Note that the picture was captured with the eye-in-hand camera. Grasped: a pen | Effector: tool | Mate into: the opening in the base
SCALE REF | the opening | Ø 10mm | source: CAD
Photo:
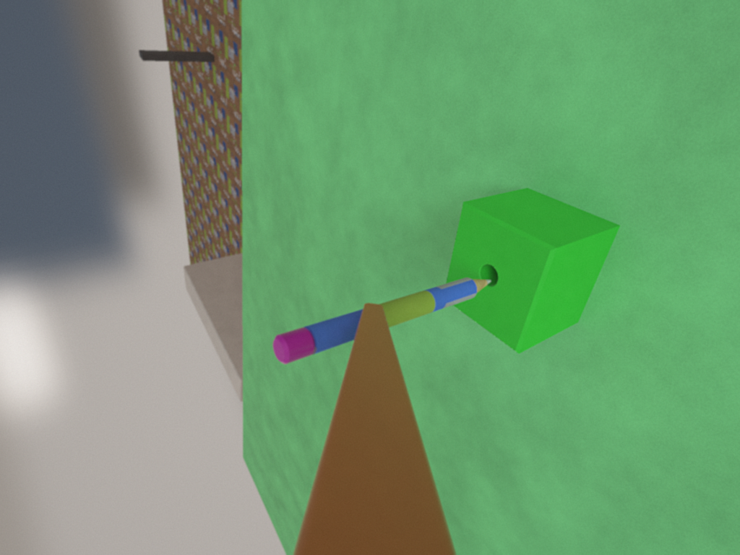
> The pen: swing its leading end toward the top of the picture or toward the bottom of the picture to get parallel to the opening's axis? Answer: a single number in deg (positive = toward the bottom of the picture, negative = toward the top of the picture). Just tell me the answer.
-1
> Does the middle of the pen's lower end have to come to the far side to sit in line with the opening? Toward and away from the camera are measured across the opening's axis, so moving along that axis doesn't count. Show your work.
Leading end at [490, 280], opening at [488, 275]
Gap along the axis ≈ 3.3 mm
Pushed straight in, it lands at [495, 279]
Its miss has a component of 4.9 px to the near side
Scale that way ≈ 1.72 px/mm
Offset = 4.9 / 1.72 = 2.8 mm
Answer: Yes
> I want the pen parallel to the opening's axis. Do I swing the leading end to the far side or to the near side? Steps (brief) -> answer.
Leading end at [490, 280]
50 mm back along its center line: [407, 307]
If it were straight, that would be at [400, 314]
The difference has a component of 8.6 px to the near side
At about 1.55 px/mm, that's 8.6 / 1.55 = 5.5 mm
Its back end leans asin(5.5 / 50) = 6° that way, so its leading end points to the far side
Answer: Near side
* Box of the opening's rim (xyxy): [479, 264, 497, 286]
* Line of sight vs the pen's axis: 37°
